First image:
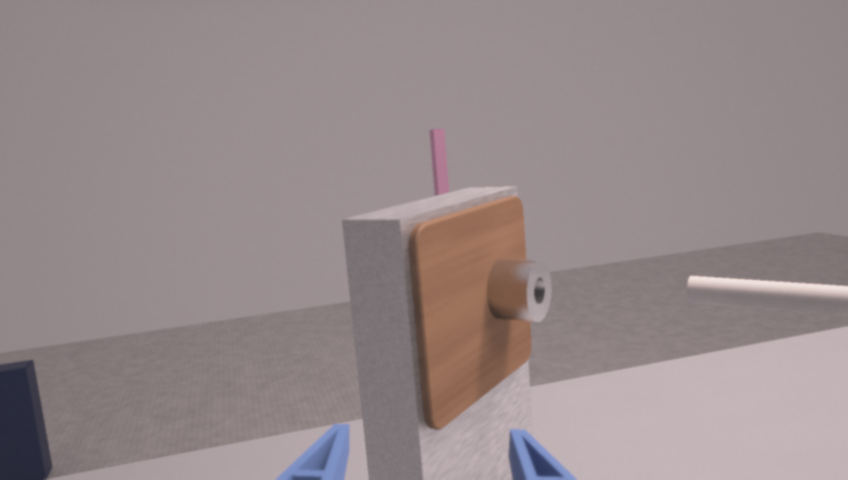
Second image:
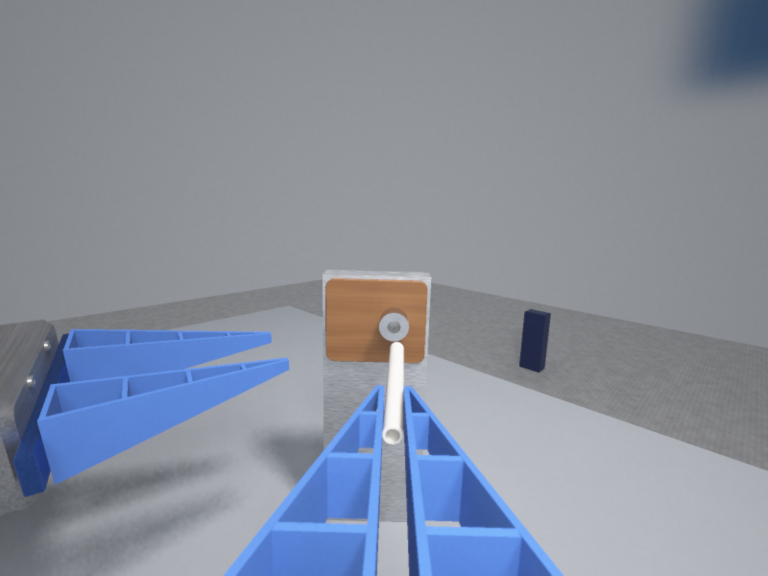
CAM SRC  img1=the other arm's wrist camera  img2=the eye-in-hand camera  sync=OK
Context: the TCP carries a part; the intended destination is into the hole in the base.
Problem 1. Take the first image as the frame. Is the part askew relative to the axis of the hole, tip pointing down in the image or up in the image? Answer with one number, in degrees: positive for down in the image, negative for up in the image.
-2
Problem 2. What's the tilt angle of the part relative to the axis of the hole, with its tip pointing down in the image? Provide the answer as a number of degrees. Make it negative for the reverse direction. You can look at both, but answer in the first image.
-2
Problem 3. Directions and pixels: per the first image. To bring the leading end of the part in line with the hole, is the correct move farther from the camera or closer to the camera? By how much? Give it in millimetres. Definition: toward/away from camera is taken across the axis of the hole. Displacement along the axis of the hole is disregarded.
closer, 1 mm
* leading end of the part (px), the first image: (690, 289)
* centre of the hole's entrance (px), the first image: (539, 291)
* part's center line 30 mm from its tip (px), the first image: (826, 299)
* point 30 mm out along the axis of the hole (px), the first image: (647, 297)
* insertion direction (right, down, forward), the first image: [-0.85, -0.01, 0.53]
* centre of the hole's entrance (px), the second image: (394, 327)
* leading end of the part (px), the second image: (396, 348)
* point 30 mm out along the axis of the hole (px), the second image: (394, 345)
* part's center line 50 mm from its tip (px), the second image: (394, 401)
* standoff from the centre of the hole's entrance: 40 mm
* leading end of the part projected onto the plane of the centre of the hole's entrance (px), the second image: (396, 323)
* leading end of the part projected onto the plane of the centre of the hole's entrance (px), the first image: (540, 282)
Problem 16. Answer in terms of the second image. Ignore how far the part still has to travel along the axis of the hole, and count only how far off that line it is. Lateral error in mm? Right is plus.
1 mm
